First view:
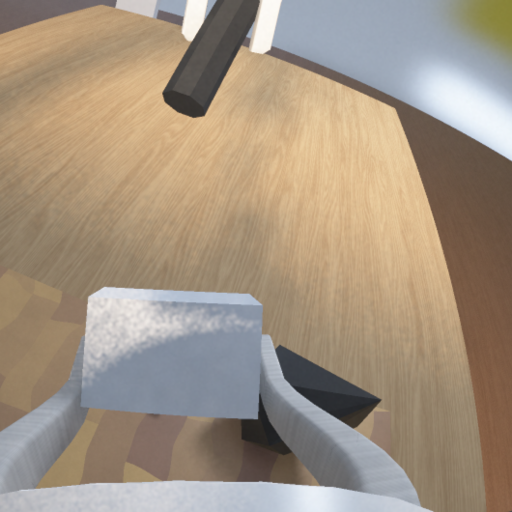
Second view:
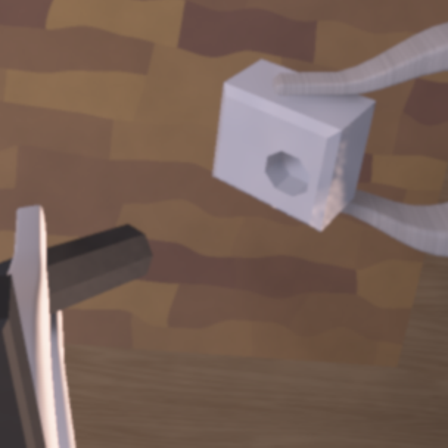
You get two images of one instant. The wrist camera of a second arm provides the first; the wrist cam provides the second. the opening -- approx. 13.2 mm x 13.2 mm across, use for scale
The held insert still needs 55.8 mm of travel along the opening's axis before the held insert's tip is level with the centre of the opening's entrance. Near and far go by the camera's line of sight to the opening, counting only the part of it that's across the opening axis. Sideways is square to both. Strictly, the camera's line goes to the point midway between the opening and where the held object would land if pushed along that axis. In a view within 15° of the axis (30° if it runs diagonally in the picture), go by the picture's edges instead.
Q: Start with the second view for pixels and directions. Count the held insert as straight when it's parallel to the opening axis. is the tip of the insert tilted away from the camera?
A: yes
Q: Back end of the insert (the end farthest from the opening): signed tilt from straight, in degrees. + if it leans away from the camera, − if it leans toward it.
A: -20°
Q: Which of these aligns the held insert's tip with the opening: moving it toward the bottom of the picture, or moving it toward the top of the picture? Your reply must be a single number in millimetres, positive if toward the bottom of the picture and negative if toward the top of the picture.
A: 10
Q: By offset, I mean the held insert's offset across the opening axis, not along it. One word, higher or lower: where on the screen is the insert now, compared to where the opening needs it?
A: higher
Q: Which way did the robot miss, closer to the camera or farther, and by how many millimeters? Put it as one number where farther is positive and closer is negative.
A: +8 mm
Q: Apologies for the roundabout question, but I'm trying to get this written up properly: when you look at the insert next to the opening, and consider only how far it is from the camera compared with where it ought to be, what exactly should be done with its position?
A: Move it closer to the camera
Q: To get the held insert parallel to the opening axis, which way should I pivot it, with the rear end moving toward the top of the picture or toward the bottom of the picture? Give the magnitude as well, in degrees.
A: down, 9 degrees
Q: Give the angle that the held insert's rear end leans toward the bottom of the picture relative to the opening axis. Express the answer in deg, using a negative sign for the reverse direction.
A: -9
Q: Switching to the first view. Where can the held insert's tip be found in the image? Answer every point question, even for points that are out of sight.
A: (183, 104)
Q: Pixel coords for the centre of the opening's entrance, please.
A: (170, 296)
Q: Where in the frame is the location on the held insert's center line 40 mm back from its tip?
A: (236, 8)
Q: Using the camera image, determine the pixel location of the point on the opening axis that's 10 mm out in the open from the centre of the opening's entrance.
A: (173, 251)
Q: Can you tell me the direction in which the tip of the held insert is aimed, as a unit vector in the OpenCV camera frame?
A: [-0.42, 0.90, -0.13]
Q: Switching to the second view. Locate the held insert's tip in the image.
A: (129, 251)
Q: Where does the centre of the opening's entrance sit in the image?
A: (286, 173)
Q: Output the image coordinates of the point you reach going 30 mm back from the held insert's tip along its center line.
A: (53, 278)
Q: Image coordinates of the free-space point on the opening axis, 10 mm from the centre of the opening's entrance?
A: (269, 189)
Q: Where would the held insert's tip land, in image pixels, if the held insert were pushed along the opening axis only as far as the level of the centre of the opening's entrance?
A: (247, 159)
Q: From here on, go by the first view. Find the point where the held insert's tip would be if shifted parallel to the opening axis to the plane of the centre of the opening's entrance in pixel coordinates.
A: (170, 302)
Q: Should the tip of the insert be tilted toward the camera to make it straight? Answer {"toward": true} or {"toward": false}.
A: {"toward": true}
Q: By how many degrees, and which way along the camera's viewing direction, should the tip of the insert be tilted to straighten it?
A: 5° toward the camera
